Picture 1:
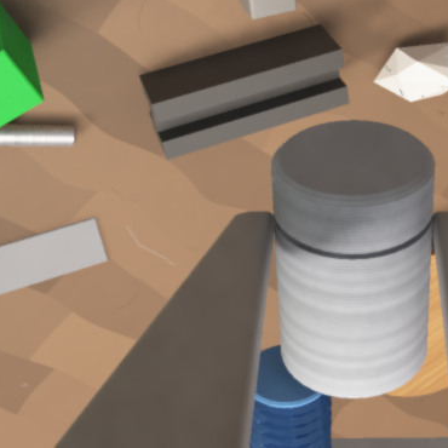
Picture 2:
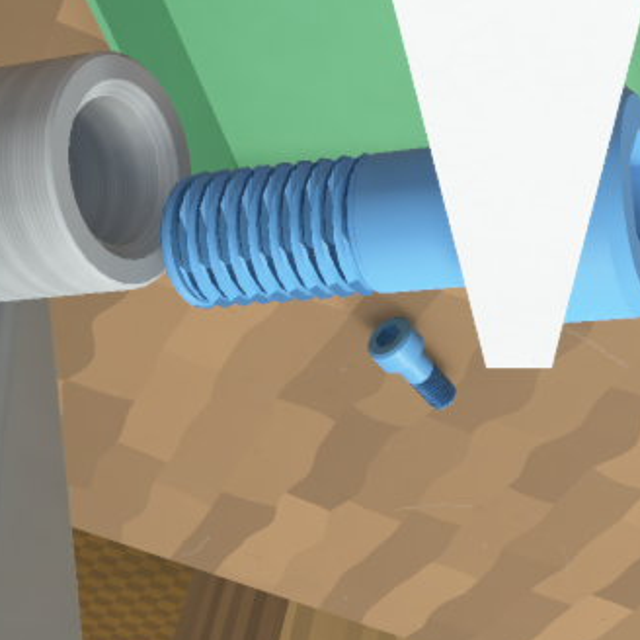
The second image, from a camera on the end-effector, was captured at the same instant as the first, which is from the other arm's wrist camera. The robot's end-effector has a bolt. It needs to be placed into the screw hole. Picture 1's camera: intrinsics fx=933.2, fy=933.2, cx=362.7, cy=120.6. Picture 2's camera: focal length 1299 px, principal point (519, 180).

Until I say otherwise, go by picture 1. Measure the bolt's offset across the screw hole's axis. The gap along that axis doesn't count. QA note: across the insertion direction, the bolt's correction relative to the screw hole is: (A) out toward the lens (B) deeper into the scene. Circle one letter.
B
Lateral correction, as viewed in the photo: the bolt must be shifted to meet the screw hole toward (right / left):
Right
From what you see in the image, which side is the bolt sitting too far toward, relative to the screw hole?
The left
